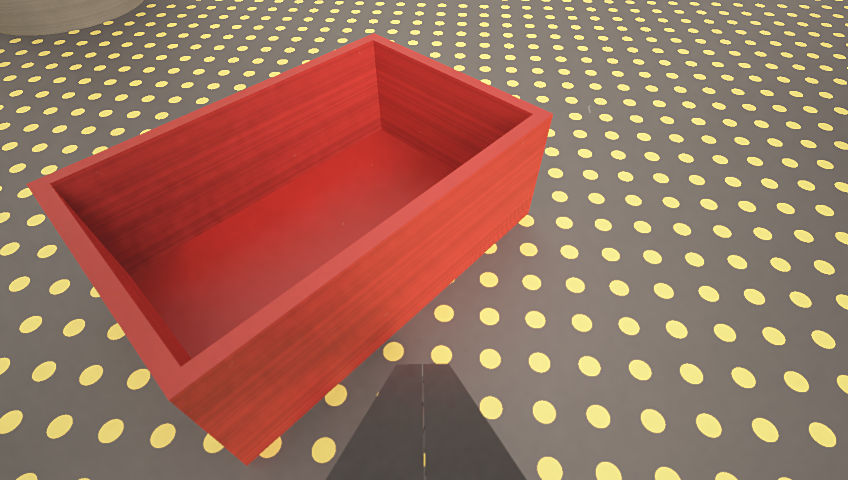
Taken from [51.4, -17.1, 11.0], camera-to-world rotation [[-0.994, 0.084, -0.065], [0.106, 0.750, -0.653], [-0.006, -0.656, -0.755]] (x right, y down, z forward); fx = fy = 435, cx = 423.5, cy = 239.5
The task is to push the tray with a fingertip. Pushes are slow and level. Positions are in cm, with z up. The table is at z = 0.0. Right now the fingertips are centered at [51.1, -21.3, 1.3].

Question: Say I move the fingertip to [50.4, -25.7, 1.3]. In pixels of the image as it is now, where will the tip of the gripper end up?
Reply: [428, 232]

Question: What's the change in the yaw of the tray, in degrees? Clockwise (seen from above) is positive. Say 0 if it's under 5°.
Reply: -16

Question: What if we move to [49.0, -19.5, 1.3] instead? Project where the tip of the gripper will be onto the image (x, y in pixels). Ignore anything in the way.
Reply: [534, 452]

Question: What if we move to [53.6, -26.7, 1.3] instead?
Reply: [322, 218]
